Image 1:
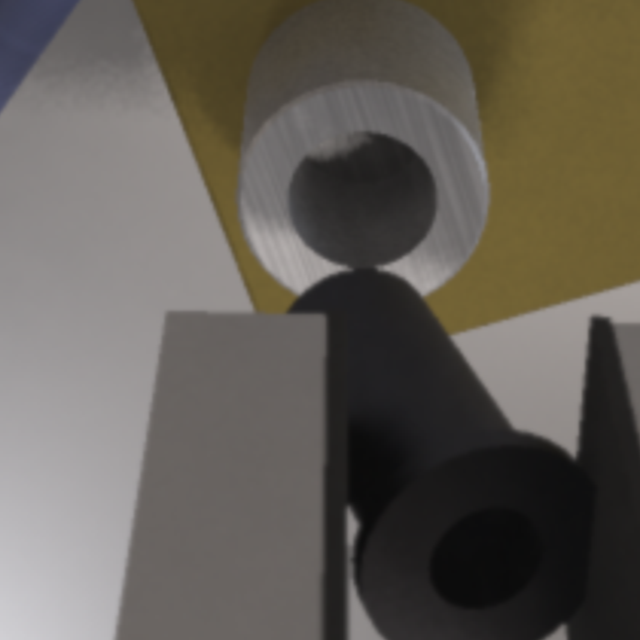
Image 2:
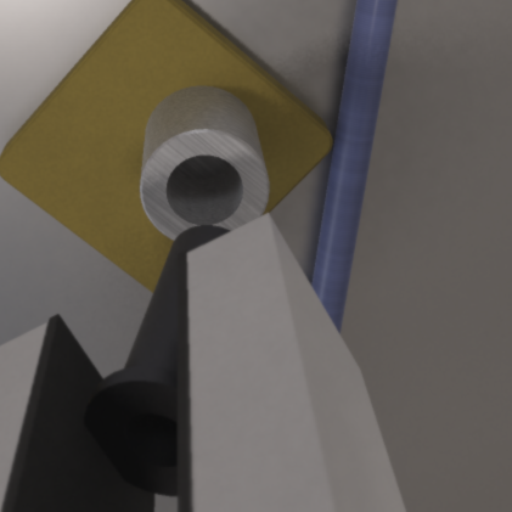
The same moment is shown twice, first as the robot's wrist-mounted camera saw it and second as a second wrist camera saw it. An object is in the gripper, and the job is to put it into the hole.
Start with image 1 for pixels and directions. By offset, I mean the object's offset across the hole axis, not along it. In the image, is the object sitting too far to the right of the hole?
No
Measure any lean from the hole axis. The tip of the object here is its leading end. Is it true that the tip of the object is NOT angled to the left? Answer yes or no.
no
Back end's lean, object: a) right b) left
a
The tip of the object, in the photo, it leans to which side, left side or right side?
left
